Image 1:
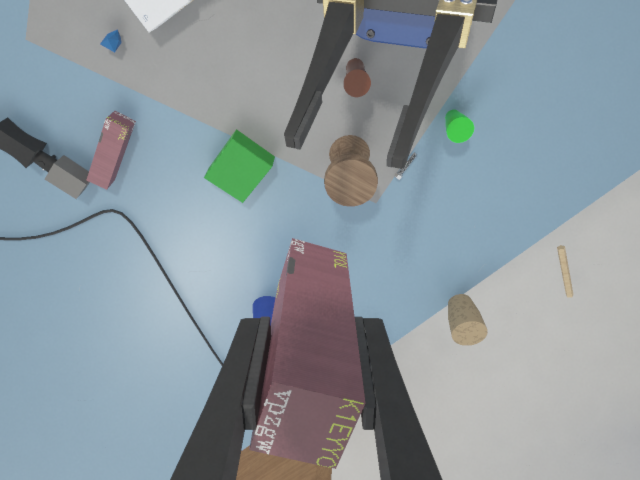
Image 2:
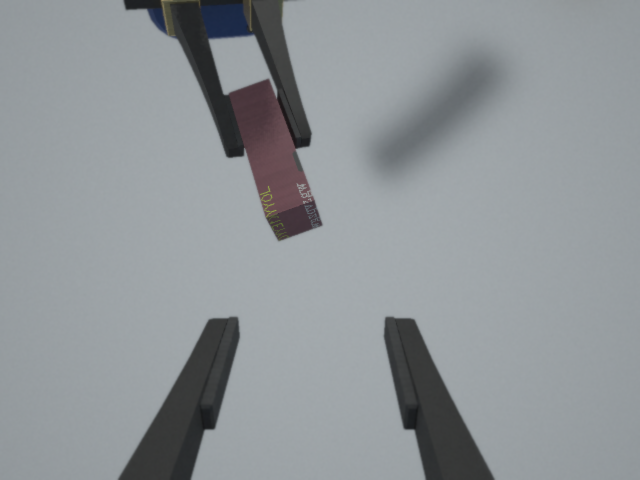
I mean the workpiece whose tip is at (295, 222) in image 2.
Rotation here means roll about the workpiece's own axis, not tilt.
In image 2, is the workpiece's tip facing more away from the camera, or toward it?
toward
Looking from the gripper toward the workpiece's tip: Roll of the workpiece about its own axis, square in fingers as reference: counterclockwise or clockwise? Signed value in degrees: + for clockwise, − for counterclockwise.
17
